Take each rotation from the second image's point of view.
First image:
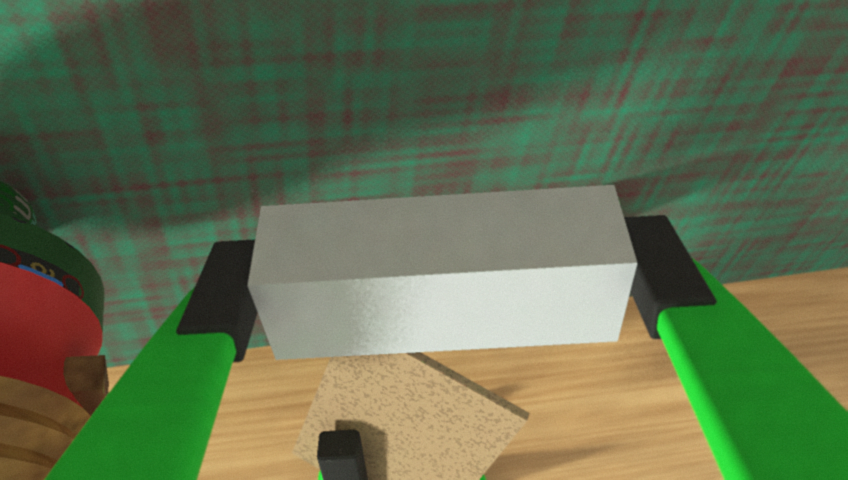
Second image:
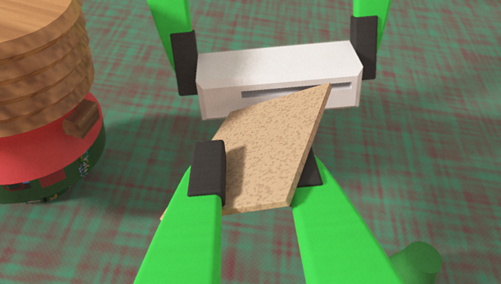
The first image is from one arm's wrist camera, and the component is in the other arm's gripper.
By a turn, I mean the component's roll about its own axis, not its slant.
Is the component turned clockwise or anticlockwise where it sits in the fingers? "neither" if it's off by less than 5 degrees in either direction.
anticlockwise
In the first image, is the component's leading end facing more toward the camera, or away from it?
toward
